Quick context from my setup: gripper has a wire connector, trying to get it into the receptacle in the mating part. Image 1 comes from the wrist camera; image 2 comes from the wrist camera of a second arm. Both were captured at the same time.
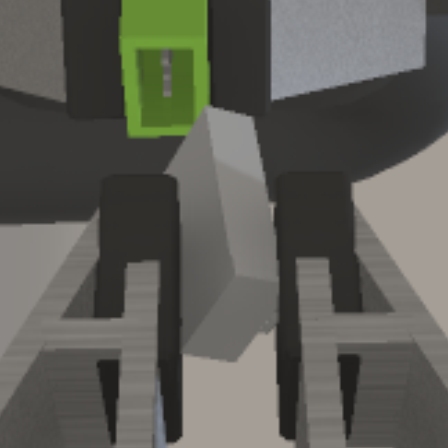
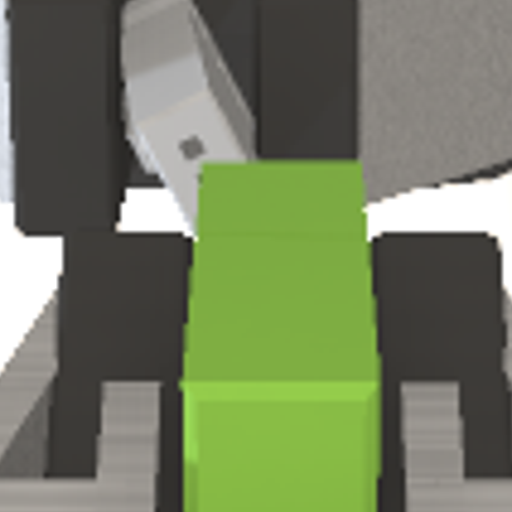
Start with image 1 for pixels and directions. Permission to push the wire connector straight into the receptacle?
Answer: Not yet. Tilt the wire connector's tail end 6.6 deg left, pivoting on its leading end. Turn it 25.8 deg counterclockwise, as seen from its tail end. Move the wire connector 3.7 mm left and 1.7 mm away from the camera. Then slide it straight in.

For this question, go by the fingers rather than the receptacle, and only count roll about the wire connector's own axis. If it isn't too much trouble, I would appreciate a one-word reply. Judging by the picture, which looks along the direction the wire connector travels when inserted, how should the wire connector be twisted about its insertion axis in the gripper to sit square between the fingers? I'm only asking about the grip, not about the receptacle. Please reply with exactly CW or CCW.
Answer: CCW

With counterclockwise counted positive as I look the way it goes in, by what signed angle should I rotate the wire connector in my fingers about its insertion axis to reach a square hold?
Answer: 25.9°

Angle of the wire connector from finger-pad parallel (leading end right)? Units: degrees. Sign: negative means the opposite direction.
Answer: -6.5

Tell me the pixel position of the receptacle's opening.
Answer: (166, 88)

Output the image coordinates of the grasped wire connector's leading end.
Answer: (206, 143)

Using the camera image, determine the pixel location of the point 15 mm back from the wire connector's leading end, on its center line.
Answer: (228, 277)

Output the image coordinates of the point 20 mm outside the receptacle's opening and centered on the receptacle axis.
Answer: (161, 250)

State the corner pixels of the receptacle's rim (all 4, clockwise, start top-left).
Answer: (134, 48), (192, 48), (195, 126), (140, 126)

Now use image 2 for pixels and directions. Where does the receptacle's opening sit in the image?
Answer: (281, 277)

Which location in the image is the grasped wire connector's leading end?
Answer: (209, 180)

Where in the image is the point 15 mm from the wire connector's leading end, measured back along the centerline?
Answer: (187, 92)

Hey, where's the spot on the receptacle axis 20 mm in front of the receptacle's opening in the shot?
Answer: (281, 133)

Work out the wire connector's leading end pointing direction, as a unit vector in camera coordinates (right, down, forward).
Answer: [0.14, 0.41, -0.90]

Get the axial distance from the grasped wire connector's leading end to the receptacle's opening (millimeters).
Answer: 9.0 mm

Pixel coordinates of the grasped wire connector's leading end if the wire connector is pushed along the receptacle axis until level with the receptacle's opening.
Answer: (204, 248)

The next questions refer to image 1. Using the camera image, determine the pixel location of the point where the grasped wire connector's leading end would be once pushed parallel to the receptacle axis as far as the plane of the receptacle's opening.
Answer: (206, 75)

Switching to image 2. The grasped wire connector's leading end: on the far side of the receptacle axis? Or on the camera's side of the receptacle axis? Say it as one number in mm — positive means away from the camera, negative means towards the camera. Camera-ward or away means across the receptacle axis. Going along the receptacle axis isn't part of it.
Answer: -1.4

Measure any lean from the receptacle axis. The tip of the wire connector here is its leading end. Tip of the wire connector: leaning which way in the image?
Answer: Right
